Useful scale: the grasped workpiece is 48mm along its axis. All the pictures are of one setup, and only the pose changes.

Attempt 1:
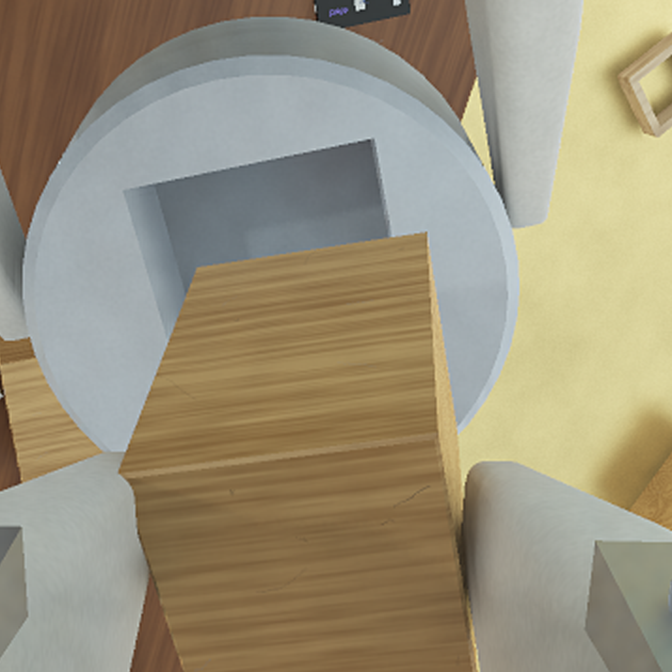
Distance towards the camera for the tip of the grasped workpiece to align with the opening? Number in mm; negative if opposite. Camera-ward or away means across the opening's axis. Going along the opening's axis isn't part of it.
-0.7

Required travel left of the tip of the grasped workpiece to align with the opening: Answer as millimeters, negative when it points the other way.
7.6

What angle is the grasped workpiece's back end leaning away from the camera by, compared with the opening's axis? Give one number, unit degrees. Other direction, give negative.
1

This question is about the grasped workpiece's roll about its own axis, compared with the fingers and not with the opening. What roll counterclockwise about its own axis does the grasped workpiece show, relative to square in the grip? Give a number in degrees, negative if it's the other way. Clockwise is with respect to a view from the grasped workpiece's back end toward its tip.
12

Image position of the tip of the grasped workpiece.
(331, 351)

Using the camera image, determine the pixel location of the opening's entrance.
(275, 281)

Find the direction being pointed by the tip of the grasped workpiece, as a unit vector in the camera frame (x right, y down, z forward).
[0.06, -0.50, 0.86]

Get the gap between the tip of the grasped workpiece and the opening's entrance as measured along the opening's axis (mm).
26.2

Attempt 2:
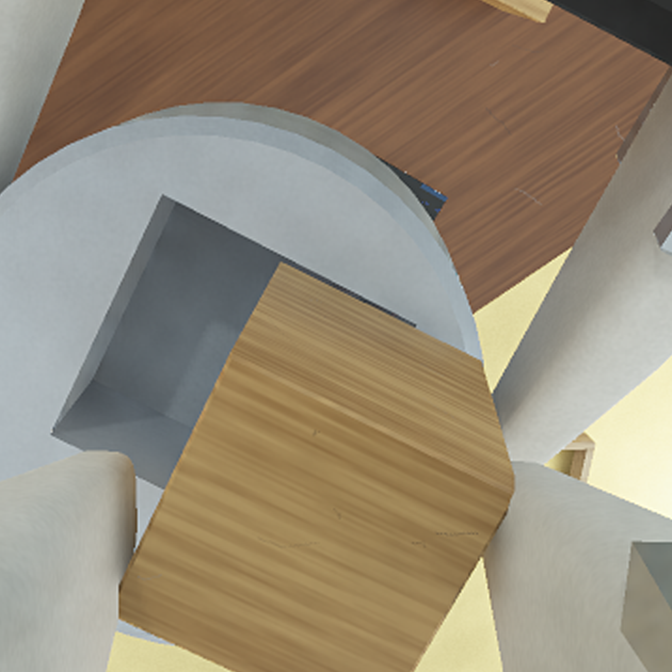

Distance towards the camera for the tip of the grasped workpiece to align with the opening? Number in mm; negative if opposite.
0.1

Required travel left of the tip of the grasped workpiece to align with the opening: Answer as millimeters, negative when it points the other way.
14.4

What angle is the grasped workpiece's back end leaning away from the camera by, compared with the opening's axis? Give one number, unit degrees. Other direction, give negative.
-1

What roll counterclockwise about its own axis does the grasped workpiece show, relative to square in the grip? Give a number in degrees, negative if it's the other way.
-24

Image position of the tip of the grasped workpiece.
(332, 406)

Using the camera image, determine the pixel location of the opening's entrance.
(229, 381)

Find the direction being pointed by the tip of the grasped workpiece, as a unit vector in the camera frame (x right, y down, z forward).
[0.06, -0.29, 0.95]

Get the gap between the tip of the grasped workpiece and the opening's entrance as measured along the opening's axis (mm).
1.1

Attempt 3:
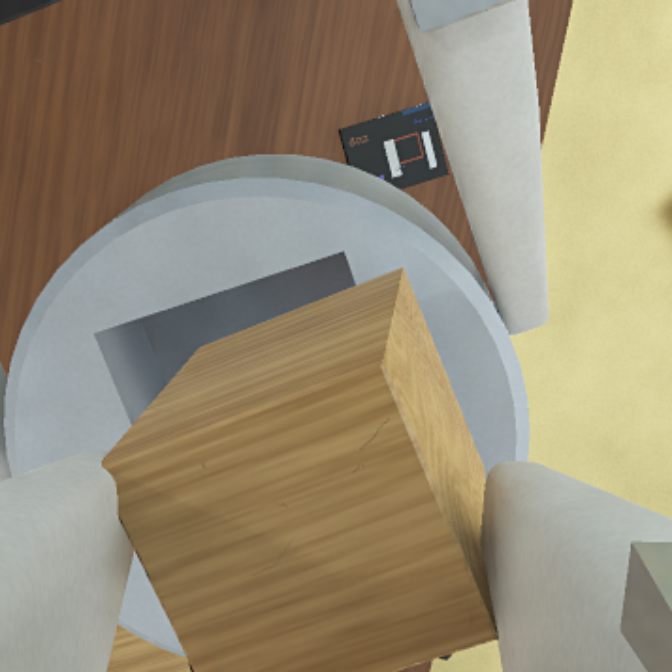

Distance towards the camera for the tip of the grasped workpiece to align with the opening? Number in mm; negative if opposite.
-5.9

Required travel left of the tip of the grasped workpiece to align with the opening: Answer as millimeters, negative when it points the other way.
11.0

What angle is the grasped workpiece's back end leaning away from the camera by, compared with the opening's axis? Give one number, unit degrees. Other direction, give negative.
-1

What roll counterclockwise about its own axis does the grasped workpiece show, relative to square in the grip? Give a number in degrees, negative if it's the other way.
24

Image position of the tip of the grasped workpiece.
(342, 406)

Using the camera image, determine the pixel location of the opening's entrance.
(262, 413)

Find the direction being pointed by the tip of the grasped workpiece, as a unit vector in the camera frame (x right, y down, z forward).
[0.11, -0.29, 0.95]

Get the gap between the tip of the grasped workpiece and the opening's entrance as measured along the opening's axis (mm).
8.9

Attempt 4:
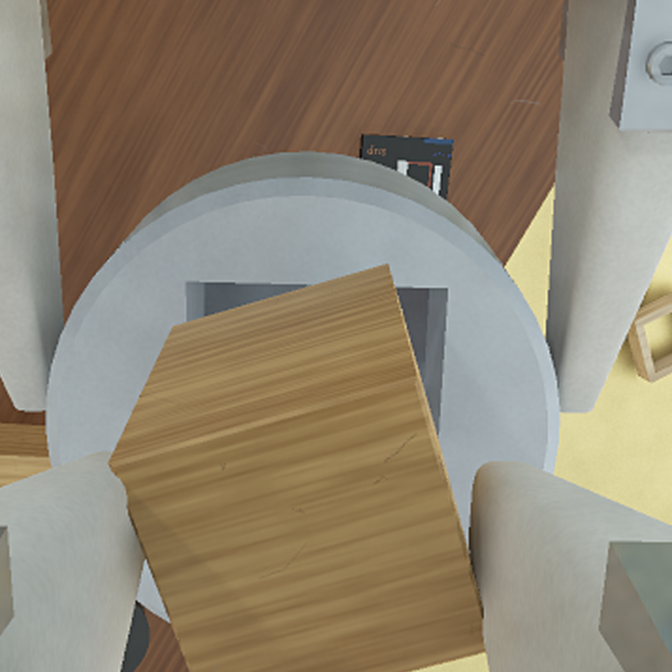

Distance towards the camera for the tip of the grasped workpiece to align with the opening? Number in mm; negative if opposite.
-6.4

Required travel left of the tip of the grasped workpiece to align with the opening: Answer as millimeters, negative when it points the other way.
-0.3

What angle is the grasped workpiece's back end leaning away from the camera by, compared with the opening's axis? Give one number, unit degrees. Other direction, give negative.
0

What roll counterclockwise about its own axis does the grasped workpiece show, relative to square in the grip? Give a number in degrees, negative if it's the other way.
18

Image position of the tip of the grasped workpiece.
(312, 396)

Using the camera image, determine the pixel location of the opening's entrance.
(314, 408)

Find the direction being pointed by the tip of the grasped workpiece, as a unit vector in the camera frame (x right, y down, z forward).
[0.00, -0.33, 0.94]

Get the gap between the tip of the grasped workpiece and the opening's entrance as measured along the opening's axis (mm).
13.1

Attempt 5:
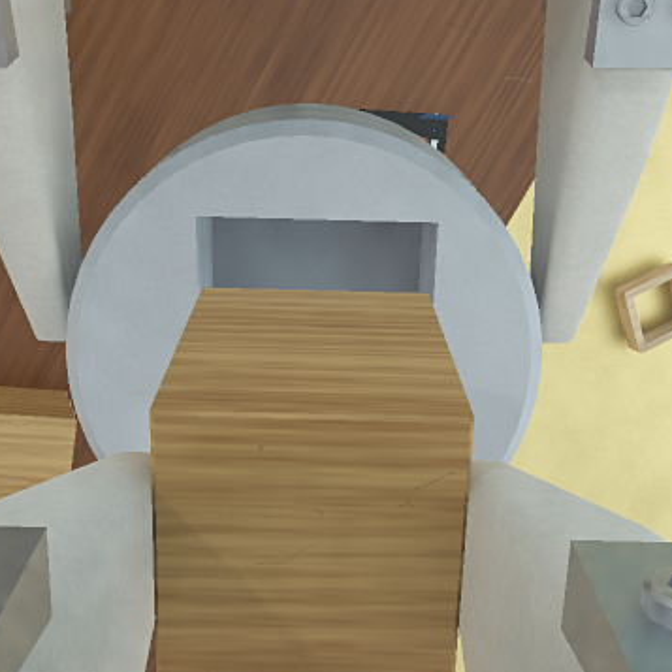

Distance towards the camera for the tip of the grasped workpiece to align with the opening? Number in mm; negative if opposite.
0.0

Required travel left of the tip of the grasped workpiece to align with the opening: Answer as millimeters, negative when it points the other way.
0.0

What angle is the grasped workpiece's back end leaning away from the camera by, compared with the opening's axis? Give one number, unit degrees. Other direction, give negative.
0

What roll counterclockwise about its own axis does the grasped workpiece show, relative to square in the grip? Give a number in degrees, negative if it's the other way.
0

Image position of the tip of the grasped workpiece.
(312, 396)

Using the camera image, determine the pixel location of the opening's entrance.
(314, 336)

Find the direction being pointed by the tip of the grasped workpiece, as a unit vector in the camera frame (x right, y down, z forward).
[0.00, -0.33, 0.94]

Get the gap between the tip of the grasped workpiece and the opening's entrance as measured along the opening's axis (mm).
29.6
